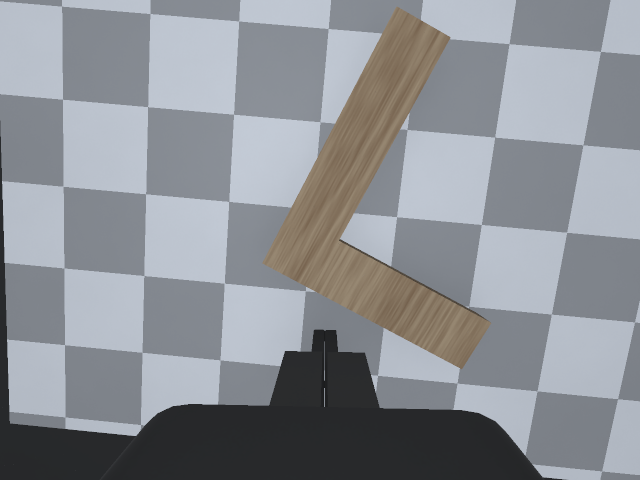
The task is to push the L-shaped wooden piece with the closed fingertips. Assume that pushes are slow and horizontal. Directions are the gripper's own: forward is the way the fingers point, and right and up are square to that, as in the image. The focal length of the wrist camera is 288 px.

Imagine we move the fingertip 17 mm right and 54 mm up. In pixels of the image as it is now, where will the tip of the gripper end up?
(358, 247)

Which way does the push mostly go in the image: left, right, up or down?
up

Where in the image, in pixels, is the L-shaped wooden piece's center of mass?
(370, 216)

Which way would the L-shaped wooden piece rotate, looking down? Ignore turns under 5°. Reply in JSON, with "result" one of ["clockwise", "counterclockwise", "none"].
{"result": "none"}
